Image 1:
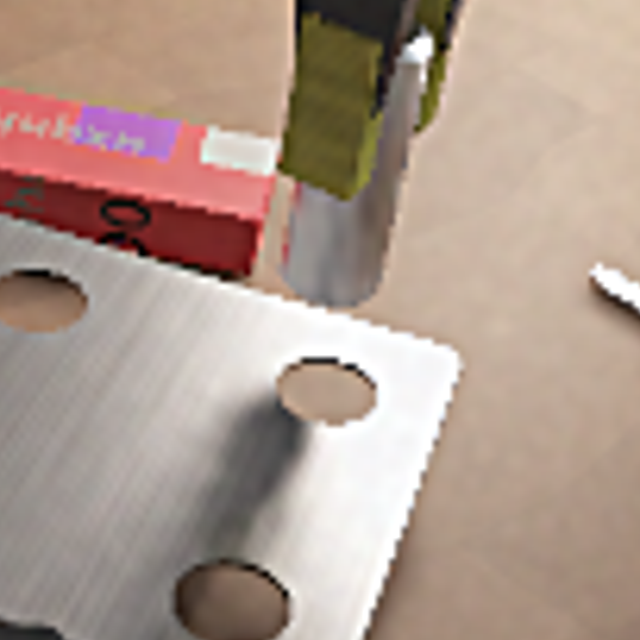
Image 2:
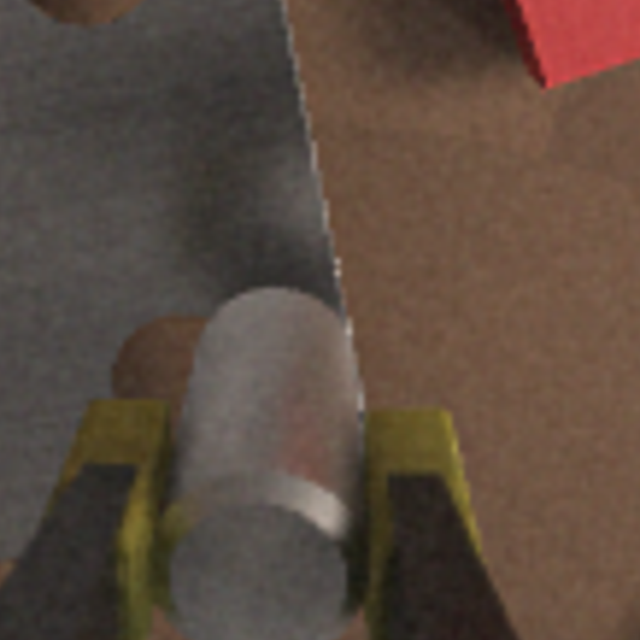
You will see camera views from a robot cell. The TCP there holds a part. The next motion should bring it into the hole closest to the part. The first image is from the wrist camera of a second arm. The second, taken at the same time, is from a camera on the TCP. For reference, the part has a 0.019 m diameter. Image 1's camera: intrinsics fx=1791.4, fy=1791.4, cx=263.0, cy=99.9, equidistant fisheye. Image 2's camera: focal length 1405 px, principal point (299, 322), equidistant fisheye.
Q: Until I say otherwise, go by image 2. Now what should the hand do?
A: Shift the part 10.8 mm left and 10.4 mm farther from the camera. Then push it straight in.
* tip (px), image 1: (328, 284)
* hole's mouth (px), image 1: (328, 390)
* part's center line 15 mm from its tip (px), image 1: (341, 218)
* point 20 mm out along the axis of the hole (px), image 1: (346, 304)
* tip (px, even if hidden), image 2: (275, 358)
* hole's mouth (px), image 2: (184, 384)
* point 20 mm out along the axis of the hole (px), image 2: (169, 445)
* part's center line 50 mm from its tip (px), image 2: (260, 553)
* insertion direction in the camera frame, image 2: [0.01, -0.32, 0.95]
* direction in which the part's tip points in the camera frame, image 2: [0.01, -0.32, 0.95]
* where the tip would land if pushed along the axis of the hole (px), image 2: (278, 323)
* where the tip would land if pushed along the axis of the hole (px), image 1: (318, 338)

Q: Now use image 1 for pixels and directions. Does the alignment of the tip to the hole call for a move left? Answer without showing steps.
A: no

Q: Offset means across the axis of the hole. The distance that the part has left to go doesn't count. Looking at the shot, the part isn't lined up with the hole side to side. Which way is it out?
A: Left
